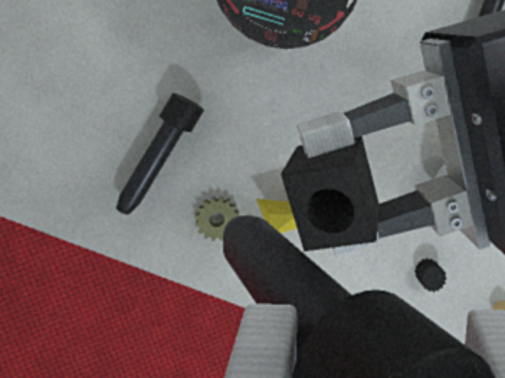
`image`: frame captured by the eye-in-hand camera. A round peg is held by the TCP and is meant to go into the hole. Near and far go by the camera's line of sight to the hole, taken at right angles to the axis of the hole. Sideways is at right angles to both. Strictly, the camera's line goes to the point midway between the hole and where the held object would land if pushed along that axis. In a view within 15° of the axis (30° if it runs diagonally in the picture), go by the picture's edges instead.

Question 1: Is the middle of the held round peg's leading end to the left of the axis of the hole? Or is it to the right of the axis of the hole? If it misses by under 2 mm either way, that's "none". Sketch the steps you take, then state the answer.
Leading end at [240, 232], hole at [330, 211]
Gap along the axis ≈ 10.5 mm
Pushed straight in, it lands at [249, 217]
Its miss has a component of 70.9 px to the left
Scale that way ≈ 2.54 px/mm
Offset = 70.9 / 2.54 = 27.9 mm
Answer: left
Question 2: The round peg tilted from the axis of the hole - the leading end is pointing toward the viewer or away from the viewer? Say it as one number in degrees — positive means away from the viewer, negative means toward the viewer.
29
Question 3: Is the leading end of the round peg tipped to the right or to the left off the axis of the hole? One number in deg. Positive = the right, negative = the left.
-28
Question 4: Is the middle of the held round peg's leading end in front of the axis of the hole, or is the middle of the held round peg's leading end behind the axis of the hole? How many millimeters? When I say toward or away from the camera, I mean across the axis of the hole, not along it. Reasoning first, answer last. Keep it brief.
Leading end at [240, 232], hole at [330, 211]
Gap along the axis ≈ 10.5 mm
Pushed straight in, it lands at [249, 217]
Its miss has a component of 40.1 px away from the viewer
Scale that way ≈ 2.2 px/mm
Offset = 40.1 / 2.2 = 18.2 mm
Answer: behind, 18.2 mm
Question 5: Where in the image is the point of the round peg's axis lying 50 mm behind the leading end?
[291, 290]
